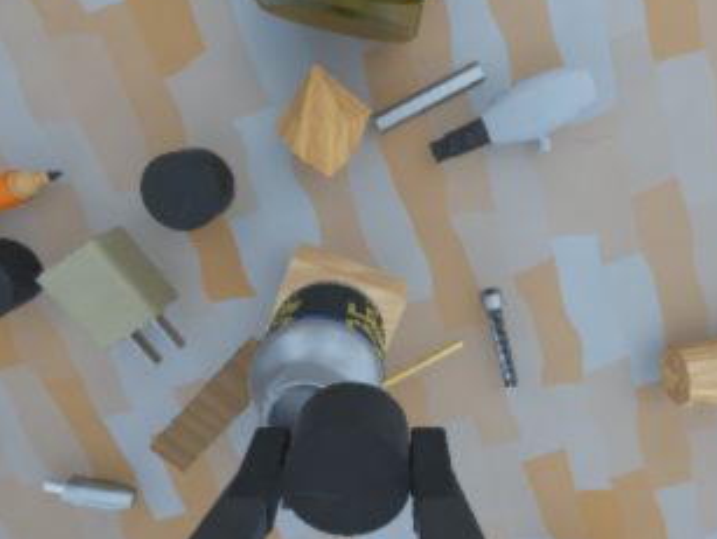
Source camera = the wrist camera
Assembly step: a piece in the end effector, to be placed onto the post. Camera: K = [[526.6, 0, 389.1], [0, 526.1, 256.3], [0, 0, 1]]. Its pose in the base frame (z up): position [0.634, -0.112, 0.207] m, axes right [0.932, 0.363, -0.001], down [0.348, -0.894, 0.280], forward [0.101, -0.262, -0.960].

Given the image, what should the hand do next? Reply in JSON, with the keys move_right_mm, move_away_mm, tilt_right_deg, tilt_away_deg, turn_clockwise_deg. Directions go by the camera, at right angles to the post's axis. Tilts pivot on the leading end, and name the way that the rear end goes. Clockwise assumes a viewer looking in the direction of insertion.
{"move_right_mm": -12.5, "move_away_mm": 6.3, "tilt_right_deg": 0, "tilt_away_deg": 0, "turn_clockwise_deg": 0}
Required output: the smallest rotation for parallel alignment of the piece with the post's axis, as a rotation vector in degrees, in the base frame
[0, 0, 0]
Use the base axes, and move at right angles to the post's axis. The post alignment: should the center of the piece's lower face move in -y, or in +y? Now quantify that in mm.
8.4 mm -y
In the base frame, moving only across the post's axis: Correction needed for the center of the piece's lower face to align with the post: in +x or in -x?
-x
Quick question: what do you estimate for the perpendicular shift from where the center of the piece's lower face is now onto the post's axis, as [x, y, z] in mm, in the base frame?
[-11.2, -8.4, 0.0]
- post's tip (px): (305, 423)
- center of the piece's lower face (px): (352, 431)
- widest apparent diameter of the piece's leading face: 112 px
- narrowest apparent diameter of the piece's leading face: 97 px
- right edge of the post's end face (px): (349, 431)
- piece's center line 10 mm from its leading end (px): (349, 456)
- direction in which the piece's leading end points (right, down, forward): [0.00, -0.28, 0.96]
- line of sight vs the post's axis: 35 degrees
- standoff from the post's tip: 8.9 mm
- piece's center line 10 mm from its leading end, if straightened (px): (349, 456)
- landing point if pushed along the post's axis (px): (354, 411)
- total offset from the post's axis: 14.0 mm
